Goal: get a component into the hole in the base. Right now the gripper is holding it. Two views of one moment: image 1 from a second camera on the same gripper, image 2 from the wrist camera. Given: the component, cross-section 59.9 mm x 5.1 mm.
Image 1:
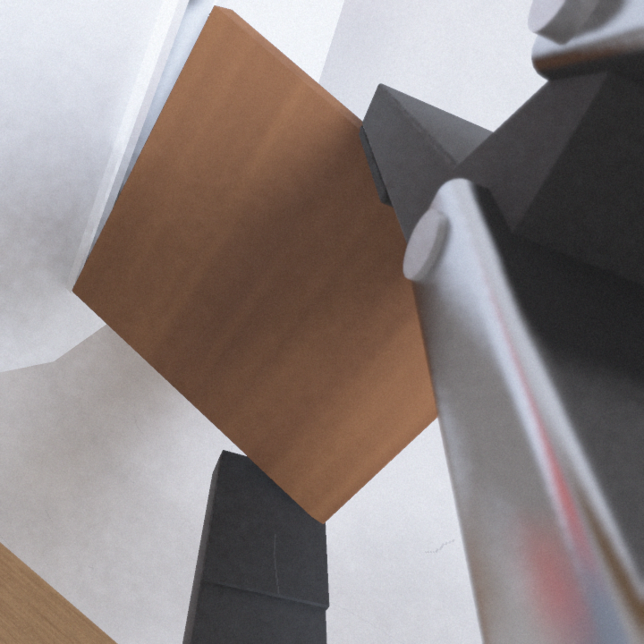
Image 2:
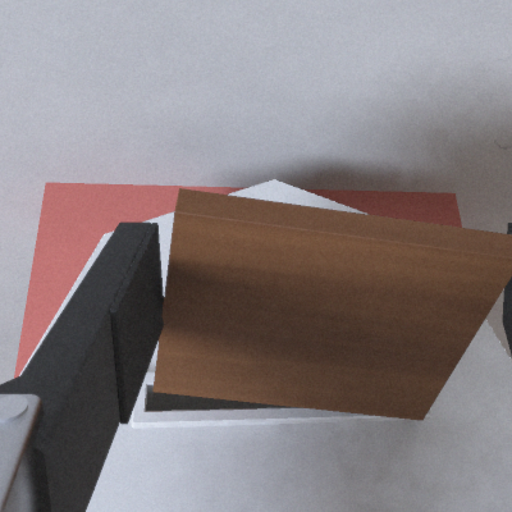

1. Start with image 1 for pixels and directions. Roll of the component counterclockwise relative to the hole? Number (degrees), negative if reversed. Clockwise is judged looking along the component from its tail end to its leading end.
-7

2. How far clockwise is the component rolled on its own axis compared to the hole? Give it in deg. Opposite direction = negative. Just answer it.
7

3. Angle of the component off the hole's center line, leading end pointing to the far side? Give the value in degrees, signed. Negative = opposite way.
-3

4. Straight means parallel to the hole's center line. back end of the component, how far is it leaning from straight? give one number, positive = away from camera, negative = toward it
+3°

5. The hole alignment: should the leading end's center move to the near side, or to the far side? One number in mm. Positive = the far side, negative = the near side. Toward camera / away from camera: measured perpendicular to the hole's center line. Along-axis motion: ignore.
0
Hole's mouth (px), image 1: (143, 158)
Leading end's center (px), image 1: (141, 166)
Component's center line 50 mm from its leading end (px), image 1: (355, 358)
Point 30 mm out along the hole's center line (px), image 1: (265, 271)
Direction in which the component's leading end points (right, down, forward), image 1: [-0.74, -0.67, 0.09]
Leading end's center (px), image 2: (291, 395)
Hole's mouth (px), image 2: (286, 393)
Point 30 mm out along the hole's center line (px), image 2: (306, 334)
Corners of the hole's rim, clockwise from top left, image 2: (147, 384), (415, 378), (418, 403), (145, 410)
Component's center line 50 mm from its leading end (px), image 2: (335, 274)
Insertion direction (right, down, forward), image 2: [-0.20, 0.67, 0.72]
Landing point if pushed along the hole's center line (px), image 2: (290, 397)
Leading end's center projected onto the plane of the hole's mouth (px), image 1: (138, 163)
